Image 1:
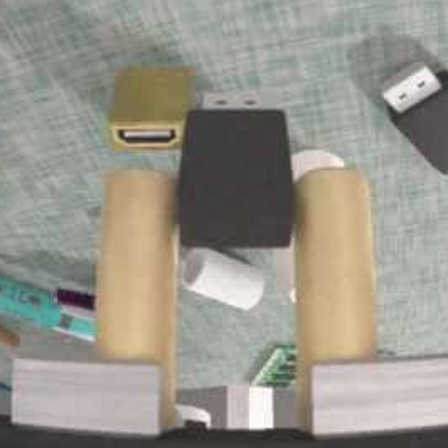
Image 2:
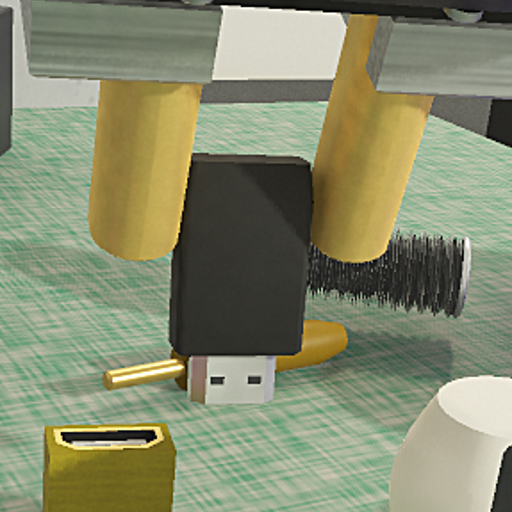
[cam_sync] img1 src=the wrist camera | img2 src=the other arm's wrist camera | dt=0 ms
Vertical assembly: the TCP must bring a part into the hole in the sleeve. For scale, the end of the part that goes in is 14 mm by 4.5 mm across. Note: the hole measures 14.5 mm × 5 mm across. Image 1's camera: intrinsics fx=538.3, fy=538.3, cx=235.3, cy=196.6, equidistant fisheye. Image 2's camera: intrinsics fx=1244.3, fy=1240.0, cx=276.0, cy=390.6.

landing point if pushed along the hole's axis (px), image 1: [235, 99]
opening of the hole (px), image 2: [109, 438]
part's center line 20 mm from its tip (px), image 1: [235, 157]
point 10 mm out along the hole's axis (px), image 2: [112, 379]
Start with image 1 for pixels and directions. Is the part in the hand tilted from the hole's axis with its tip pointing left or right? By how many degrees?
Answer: 1° right
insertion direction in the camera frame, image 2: [-0.10, 0.90, 0.42]
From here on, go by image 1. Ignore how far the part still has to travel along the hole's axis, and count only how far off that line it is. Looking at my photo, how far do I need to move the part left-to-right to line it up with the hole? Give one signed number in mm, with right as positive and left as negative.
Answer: -19.9 mm
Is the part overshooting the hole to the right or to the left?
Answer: right
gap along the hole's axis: 0.4 mm
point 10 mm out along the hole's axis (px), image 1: [141, 166]
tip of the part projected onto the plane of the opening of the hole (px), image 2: [231, 402]
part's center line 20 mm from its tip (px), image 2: [238, 283]
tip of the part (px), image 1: [235, 100]
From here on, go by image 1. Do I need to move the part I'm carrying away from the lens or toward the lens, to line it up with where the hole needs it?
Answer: I need to move it away from the lens.
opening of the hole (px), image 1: [146, 136]
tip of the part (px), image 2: [231, 400]
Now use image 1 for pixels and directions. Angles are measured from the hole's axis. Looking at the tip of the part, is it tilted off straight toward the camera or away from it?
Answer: Away
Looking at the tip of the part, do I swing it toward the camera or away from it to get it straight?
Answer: Toward
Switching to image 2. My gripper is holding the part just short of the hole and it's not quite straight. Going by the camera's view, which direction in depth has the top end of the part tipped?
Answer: Away from the camera
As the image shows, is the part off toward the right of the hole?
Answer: Yes
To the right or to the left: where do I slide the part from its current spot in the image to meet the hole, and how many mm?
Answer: To the left, 18.7 mm
